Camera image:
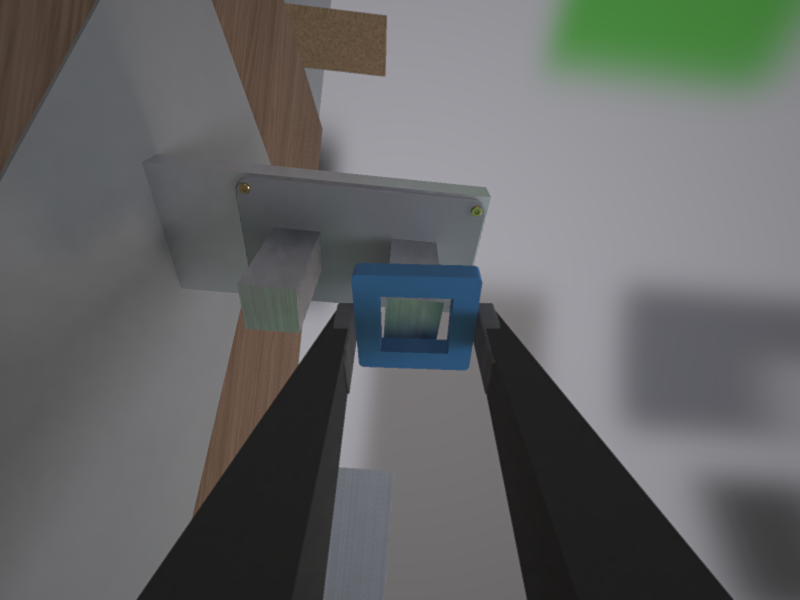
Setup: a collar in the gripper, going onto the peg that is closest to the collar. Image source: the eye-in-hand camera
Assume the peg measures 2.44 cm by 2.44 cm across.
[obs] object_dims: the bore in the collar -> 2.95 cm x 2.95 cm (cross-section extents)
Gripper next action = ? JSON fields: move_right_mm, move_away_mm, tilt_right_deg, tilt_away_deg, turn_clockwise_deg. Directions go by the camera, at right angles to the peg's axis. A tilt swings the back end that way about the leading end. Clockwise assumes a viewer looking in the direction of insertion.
{"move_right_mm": -1.2, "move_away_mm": 5.8, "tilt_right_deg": 2, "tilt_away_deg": 0, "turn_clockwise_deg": 6}

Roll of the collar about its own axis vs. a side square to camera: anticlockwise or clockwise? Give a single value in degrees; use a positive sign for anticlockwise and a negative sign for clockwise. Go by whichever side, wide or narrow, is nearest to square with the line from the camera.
0
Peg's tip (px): [412, 322]
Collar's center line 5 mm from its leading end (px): [415, 320]
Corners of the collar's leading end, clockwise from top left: [354, 262], [480, 265], [466, 356], [361, 352]
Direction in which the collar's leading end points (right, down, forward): [0.05, -0.59, 0.81]
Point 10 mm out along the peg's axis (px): [412, 337]
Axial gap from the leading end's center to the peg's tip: 0.0011 m
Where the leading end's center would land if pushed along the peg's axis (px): [415, 311]
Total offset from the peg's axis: 0.0060 m
